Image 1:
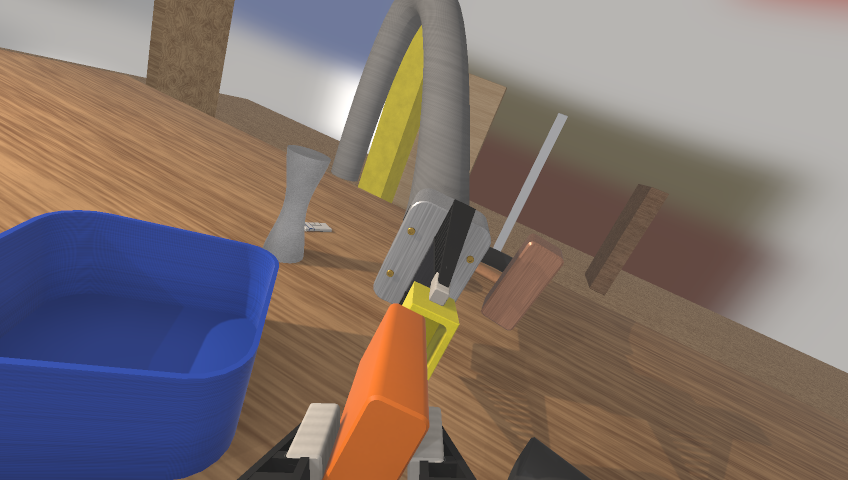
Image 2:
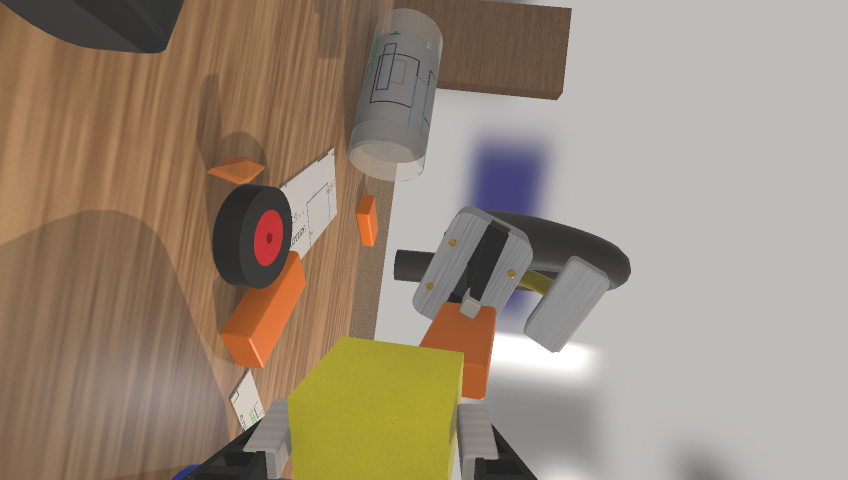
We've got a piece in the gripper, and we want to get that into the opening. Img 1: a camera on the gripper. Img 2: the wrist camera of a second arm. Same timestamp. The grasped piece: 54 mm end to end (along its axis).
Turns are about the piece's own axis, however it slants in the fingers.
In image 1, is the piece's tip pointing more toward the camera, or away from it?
away

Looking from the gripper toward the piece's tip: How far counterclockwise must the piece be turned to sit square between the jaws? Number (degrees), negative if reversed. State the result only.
26

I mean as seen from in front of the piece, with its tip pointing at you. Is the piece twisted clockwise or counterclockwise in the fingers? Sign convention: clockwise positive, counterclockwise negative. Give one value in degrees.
-26

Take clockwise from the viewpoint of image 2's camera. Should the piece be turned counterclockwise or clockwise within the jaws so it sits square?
clockwise
